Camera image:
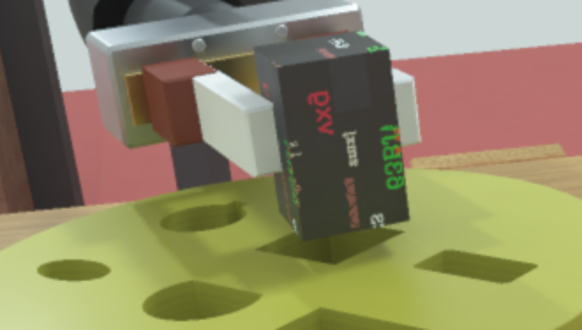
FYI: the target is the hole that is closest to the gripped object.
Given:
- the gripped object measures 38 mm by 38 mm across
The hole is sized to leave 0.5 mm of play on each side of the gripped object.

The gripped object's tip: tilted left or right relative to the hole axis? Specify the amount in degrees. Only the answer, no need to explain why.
0.7° right

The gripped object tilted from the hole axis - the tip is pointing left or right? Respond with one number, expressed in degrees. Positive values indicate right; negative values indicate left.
0.7

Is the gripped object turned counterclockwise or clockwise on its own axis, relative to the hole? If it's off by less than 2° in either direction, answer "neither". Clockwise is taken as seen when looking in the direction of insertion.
Clockwise

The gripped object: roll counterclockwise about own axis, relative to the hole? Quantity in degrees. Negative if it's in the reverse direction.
-34.0

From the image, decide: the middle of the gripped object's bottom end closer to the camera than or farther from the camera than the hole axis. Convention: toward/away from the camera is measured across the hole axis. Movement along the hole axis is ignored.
Closer

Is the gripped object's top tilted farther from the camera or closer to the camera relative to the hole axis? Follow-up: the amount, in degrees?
0.1° closer

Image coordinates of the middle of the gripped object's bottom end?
(343, 216)

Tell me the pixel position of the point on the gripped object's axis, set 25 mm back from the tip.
(333, 147)

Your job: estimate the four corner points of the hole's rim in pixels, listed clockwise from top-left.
(253, 249), (326, 218), (406, 231), (334, 265)

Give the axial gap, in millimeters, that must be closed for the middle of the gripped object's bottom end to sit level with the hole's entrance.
11 mm

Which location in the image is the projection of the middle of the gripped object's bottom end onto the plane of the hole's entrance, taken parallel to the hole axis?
(347, 245)
